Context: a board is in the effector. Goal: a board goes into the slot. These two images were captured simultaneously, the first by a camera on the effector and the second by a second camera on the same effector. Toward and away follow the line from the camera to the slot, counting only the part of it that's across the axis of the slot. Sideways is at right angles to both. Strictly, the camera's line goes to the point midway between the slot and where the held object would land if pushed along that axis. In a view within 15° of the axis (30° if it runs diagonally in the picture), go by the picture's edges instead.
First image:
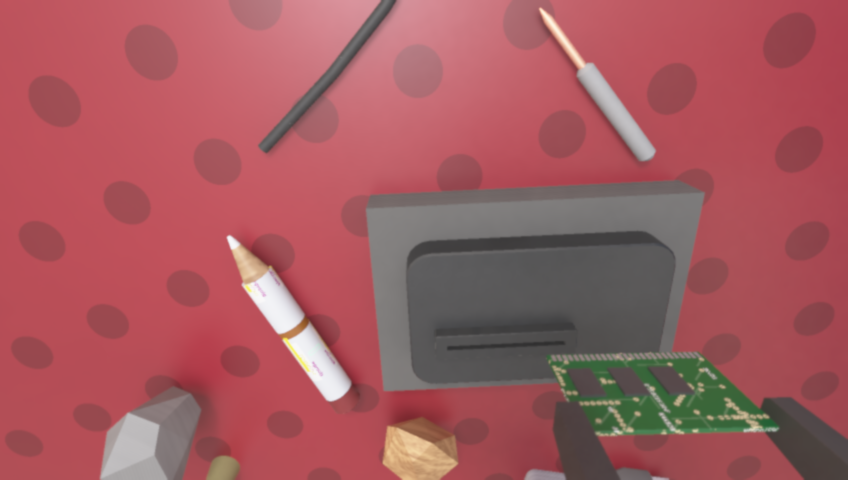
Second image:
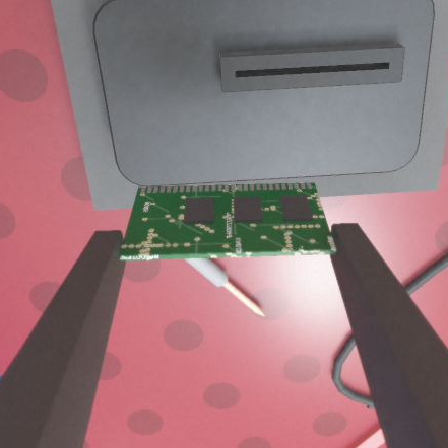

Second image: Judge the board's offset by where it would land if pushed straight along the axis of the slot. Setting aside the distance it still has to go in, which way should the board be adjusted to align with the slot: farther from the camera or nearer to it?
Nearer
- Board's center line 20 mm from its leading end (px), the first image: (649, 390)
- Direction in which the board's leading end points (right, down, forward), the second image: [-0.04, -0.54, 0.84]

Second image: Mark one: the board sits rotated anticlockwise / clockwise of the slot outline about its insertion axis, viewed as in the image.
clockwise
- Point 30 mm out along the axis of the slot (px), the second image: (326, 90)
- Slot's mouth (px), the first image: (506, 345)

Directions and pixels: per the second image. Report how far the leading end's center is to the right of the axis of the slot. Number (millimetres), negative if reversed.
-38.5

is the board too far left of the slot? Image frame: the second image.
yes
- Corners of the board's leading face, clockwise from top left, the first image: (548, 354), (696, 351), (695, 355), (548, 358)
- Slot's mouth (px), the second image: (312, 69)
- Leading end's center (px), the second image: (226, 186)
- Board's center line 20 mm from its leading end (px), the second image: (227, 218)
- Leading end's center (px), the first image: (622, 354)
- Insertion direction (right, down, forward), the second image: [-0.05, -0.49, 0.87]
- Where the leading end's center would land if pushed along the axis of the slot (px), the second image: (225, 140)

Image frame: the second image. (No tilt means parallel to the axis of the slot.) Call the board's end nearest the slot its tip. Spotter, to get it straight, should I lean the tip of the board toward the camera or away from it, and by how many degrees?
Away from the camera, 3°

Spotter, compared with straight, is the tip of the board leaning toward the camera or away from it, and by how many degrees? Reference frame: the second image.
Toward the camera, 3°
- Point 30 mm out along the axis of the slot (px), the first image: (519, 388)
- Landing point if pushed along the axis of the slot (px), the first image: (581, 296)

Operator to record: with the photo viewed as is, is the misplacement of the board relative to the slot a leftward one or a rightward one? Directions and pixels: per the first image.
Rightward
